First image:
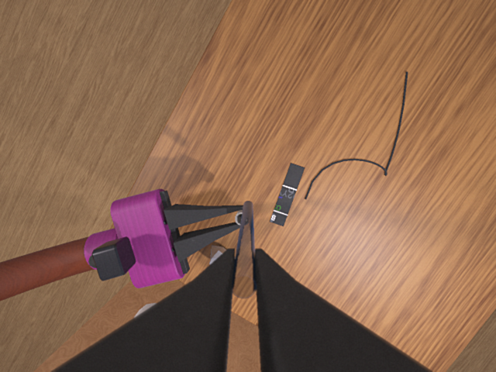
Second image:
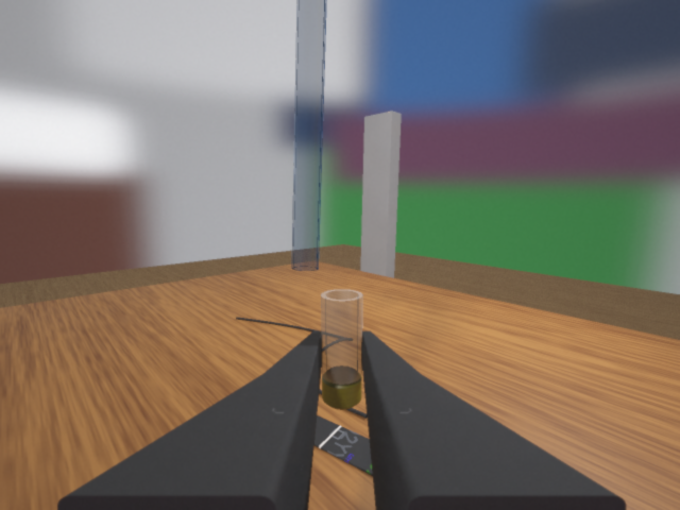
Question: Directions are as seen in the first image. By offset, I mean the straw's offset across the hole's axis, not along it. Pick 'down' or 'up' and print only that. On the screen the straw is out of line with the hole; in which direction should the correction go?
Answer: down

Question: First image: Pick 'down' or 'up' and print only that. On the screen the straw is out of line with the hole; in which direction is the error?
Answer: up

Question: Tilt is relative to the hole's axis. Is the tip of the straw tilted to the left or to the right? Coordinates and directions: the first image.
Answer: The tip is tilted to the left.

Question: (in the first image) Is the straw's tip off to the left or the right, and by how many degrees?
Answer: The left, 2°

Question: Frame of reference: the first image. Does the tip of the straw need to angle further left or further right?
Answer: Further right

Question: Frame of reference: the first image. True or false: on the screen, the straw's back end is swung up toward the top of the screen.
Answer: False

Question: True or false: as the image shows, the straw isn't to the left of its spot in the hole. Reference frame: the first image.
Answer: True

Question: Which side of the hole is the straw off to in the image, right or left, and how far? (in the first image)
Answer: Right, 7.8 mm
